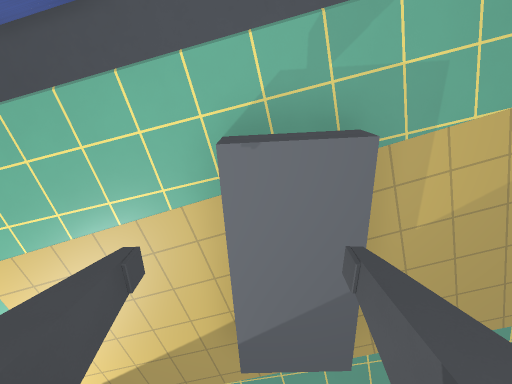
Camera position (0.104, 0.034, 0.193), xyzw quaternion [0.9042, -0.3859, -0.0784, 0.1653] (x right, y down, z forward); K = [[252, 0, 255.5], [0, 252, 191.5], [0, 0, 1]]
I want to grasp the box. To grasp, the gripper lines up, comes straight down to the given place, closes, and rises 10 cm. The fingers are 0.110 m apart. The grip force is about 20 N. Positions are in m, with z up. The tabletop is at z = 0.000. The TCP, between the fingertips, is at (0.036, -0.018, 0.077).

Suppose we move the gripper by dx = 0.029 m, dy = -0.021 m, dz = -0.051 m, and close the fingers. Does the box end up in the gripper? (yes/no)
yes
